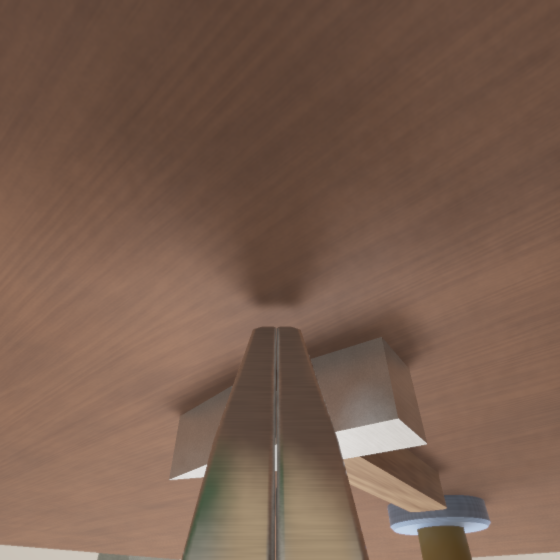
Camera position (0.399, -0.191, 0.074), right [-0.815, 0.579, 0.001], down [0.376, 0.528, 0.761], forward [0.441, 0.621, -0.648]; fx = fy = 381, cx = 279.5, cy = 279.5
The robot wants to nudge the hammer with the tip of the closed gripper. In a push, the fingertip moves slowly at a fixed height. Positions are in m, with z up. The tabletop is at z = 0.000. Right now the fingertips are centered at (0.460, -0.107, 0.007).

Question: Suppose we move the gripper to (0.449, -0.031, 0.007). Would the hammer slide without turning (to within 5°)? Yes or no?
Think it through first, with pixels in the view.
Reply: The push goes from (276, 329) to (401, 400).
In the view, it goes mostly right.
The center of mass is at (305, 423). Projected to the push's height, it's at (305, 405).
The push's line passes above the center of mass.
Pushing right, above the center of mass, turns it clockwise.
Answer: No

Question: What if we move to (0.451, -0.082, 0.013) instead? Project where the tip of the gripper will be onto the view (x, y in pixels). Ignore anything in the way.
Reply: (341, 368)

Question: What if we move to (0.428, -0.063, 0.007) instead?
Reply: (422, 356)

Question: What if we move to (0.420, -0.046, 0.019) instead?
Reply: (467, 400)

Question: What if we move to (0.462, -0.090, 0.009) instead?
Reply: (300, 360)
